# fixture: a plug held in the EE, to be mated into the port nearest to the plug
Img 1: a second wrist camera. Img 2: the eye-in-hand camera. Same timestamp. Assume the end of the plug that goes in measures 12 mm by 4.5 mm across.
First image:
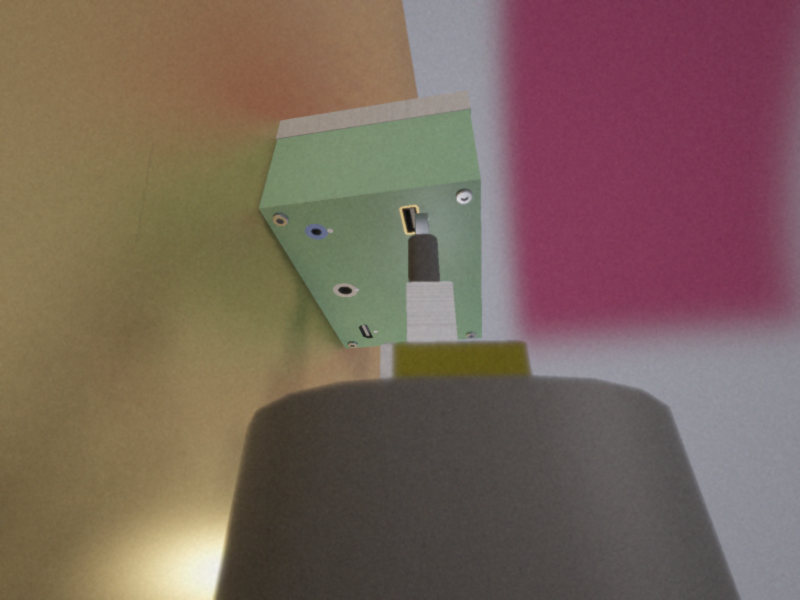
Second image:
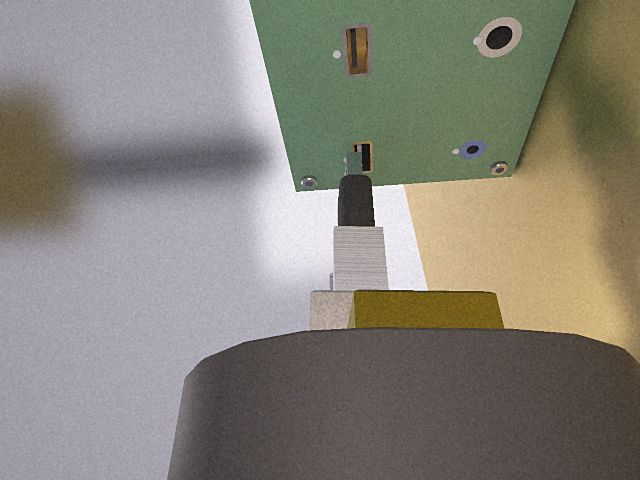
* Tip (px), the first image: (421, 225)
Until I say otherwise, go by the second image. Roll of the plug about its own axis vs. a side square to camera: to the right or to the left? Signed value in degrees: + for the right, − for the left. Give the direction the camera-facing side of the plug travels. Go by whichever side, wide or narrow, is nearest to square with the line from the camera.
6.9
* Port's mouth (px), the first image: (411, 220)
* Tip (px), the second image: (352, 164)
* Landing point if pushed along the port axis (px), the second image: (352, 158)
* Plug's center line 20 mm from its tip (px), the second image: (354, 214)
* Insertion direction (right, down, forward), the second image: [0.00, -0.83, 0.55]
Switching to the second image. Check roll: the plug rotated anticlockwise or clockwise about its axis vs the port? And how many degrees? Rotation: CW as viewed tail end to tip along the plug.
Clockwise, 7.9°
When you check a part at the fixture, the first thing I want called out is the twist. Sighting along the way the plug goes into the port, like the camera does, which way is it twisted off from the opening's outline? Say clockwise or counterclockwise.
clockwise
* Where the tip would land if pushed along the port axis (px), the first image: (421, 219)
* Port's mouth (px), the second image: (362, 158)
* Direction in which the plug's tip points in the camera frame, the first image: [0.00, -0.83, 0.55]
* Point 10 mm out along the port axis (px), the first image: (411, 241)
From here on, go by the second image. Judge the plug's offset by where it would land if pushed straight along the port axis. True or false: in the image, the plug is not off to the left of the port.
False
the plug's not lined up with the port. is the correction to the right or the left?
to the right
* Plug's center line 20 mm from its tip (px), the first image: (423, 271)
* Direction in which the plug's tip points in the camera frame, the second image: [0.00, -0.83, 0.55]
